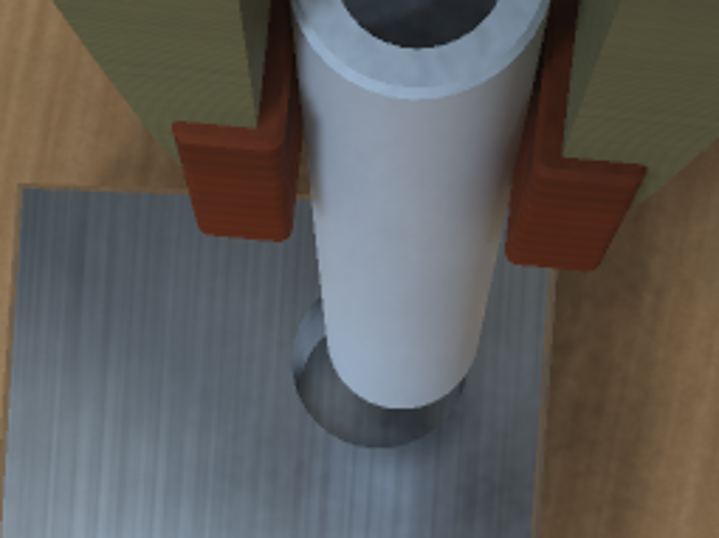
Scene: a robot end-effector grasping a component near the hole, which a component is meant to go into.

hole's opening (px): x=379, y=360
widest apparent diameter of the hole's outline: 178 px
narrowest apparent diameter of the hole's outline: 173 px
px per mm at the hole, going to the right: 7.8
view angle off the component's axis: 17 deg
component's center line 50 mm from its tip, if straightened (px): x=411, y=155
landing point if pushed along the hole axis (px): x=401, y=365
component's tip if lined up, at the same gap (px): x=380, y=327
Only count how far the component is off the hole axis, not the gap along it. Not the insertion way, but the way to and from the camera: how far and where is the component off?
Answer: 0.6 mm too close to the camera
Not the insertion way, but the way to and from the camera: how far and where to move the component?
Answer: 0.6 mm farther from the camera
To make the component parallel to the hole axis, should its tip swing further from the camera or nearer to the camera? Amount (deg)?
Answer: 0 deg
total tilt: 0 deg
